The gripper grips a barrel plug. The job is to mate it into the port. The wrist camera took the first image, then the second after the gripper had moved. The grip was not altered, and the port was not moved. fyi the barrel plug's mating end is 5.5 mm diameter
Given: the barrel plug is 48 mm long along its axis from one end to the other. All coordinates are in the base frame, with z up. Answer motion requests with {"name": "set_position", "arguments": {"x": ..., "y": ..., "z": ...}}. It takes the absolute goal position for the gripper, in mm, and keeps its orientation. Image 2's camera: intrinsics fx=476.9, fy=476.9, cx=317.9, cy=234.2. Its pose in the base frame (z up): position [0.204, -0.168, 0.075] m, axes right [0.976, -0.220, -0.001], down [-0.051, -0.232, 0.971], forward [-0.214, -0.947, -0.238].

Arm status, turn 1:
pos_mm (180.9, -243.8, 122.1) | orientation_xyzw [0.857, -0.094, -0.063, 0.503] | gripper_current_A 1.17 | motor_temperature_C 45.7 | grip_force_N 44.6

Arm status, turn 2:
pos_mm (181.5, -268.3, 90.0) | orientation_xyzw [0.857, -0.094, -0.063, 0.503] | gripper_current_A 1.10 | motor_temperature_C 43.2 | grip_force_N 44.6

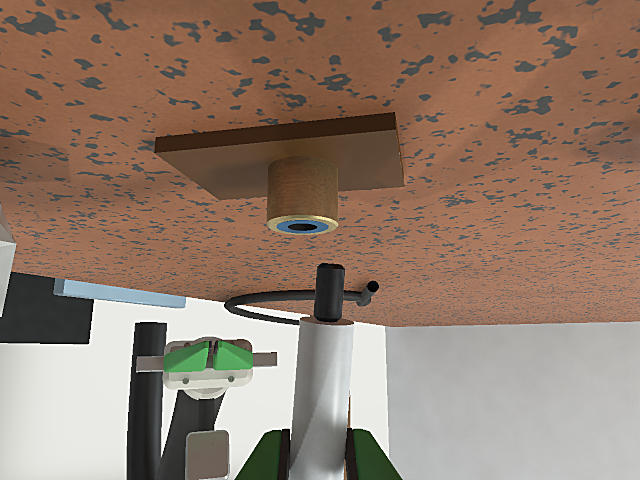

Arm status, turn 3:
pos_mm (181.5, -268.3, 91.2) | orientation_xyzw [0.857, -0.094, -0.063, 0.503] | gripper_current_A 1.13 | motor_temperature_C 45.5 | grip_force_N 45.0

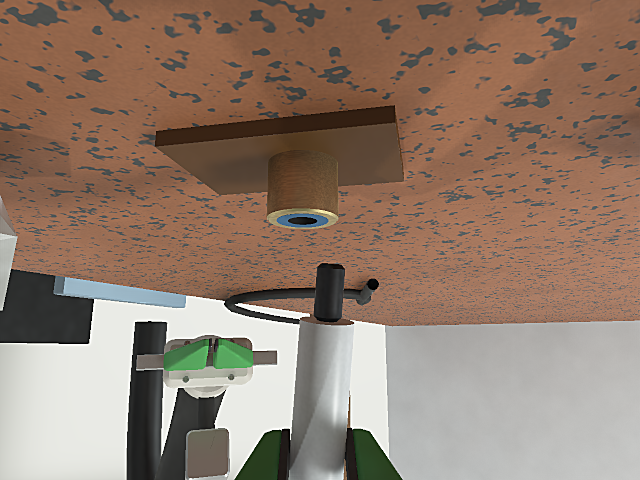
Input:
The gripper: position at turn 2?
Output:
(181.5, -268.3, 90.0)
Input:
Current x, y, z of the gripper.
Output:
(181.5, -268.3, 91.2)
